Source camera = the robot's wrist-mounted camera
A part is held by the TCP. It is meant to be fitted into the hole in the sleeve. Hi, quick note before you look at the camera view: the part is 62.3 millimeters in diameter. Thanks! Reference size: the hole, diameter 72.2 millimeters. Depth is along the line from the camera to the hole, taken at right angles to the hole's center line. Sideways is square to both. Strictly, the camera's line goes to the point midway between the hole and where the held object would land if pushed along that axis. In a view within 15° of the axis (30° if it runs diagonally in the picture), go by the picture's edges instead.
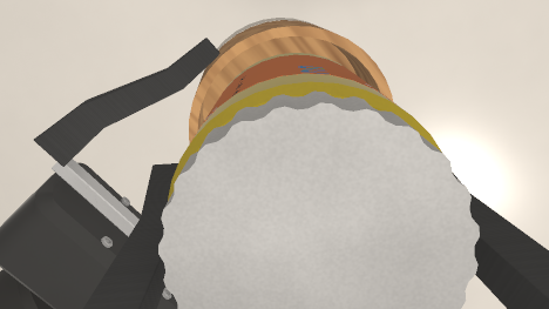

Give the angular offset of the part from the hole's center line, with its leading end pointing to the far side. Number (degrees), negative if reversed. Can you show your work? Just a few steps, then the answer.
If it were straight, the part would be seen about 19° from end-on
It's seen about 15° from end-on
Its tail end leans 19 - 15 = 4° to the near side, so its leading end points to the far side
Answer: +4
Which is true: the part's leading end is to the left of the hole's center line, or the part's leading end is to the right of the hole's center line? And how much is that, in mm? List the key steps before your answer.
Leading end at (293, 138), hole at (291, 133)
Gap along the axis ≈ 6.1 mm
Pushed straight in, it lands at (291, 133)
Its miss has a component of 0.1 px left
Scale that way ≈ 2.63 px/mm
Offset = 0.1 / 2.63 = 0.0 mm
Answer: 0.0 mm
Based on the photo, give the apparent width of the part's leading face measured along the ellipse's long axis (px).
158 px
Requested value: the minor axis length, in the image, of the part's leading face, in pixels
151 px
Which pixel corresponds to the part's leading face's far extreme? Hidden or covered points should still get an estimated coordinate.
(320, 205)
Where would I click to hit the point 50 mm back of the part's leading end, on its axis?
(301, 187)
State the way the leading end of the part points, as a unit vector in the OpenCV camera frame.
[0.10, -0.32, 0.94]
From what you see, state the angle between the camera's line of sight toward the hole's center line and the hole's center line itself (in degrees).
19 degrees
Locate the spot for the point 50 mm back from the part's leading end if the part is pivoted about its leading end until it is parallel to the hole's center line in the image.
(316, 195)
